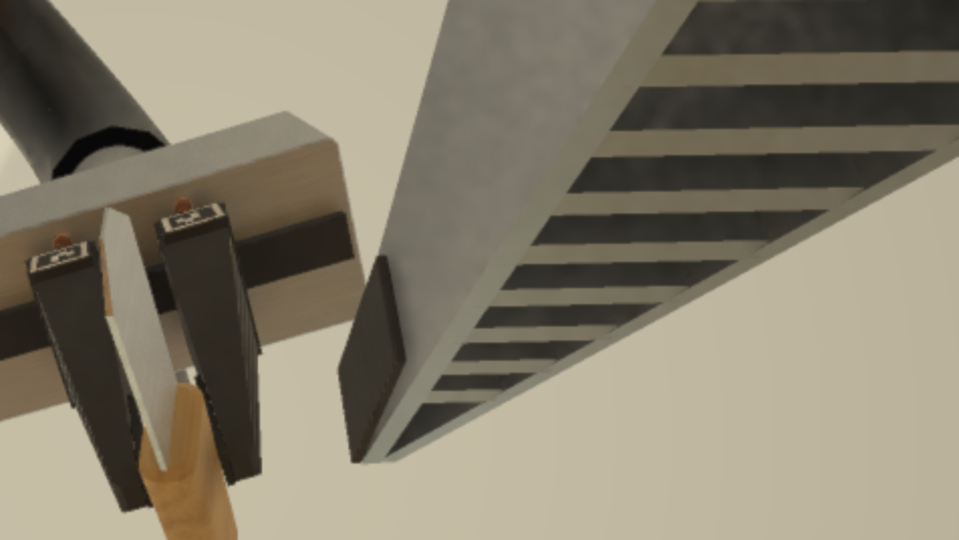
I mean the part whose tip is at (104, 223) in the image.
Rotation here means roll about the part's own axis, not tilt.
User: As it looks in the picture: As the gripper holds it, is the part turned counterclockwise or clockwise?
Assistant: clockwise
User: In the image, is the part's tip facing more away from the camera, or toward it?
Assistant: toward
